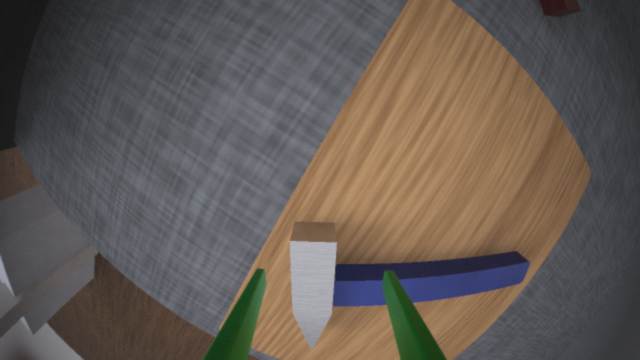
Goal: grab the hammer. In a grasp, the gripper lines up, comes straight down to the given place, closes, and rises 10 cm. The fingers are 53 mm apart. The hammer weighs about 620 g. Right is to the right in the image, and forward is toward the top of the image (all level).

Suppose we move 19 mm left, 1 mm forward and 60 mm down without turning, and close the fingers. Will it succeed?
No.

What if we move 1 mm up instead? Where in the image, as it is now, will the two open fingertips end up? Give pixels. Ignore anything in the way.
(265, 278) and (383, 279)

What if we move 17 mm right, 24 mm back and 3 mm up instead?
(304, 318) and (409, 315)

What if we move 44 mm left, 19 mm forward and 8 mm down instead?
(179, 226) and (284, 234)

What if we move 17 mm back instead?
(269, 303) and (378, 305)
